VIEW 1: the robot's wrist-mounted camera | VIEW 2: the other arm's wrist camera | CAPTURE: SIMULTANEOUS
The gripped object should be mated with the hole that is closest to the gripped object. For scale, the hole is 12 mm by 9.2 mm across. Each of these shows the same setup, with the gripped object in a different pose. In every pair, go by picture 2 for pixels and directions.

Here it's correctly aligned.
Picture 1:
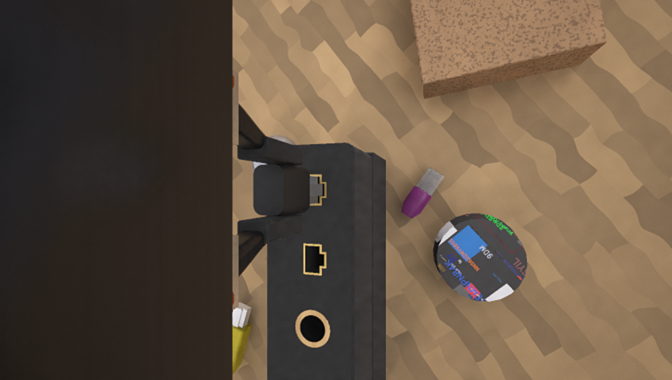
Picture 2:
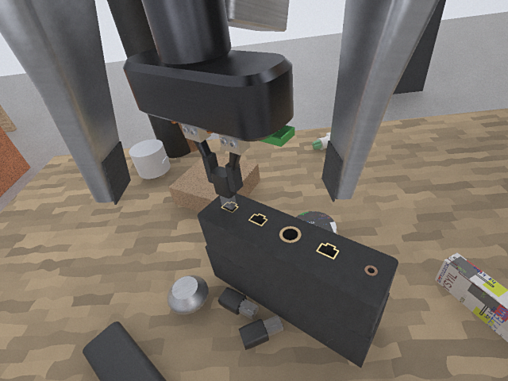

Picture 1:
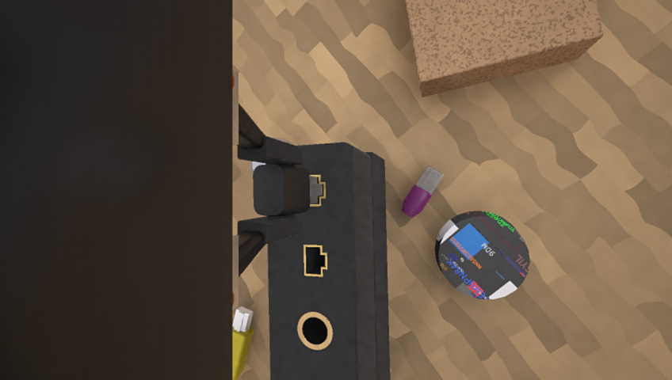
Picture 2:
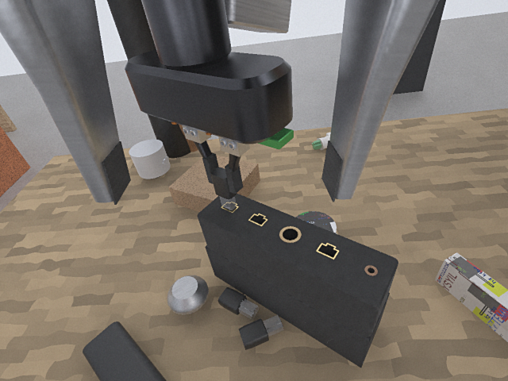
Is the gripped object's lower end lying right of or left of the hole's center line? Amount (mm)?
0.2 mm left
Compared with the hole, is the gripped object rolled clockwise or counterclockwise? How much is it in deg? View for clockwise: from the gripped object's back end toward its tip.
0.0 degrees
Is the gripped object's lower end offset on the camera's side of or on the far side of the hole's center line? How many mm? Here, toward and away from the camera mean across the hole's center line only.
0.1 mm to the far side
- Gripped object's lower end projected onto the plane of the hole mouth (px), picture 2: (229, 207)

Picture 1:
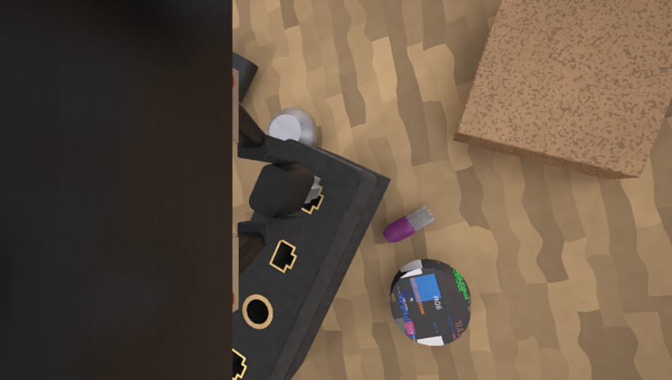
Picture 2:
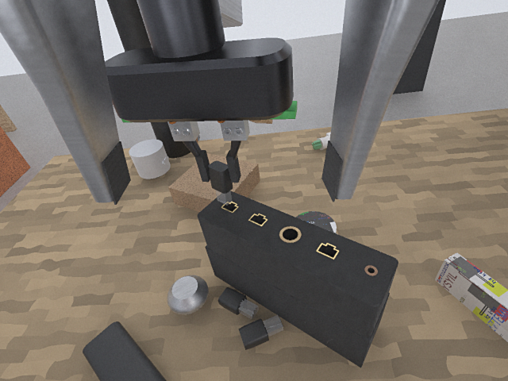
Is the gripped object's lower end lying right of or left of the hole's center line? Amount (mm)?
3.0 mm left
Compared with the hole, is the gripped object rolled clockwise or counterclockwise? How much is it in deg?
1.6 degrees clockwise
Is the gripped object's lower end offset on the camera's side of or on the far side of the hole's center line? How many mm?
3.8 mm to the far side
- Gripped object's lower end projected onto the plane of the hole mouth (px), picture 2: (225, 205)

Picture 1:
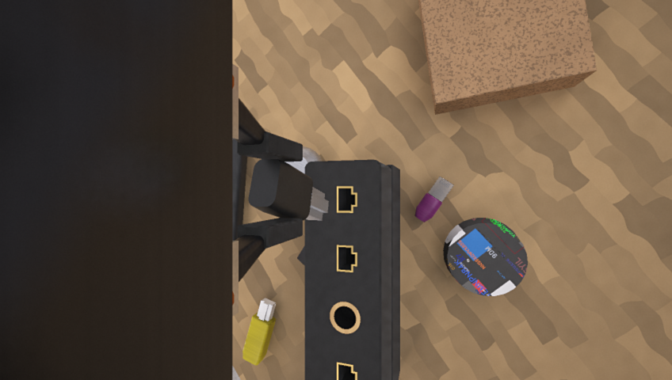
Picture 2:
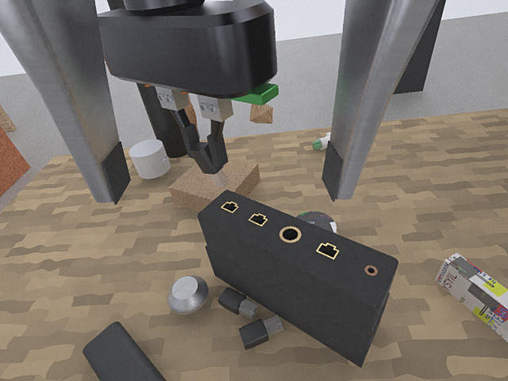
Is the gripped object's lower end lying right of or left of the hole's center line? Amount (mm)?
1.5 mm left
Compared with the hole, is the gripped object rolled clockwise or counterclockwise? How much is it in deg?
0.0 degrees
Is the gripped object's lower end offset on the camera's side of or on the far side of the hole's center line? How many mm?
4.5 mm to the camera's side
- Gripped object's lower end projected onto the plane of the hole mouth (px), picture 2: (228, 210)
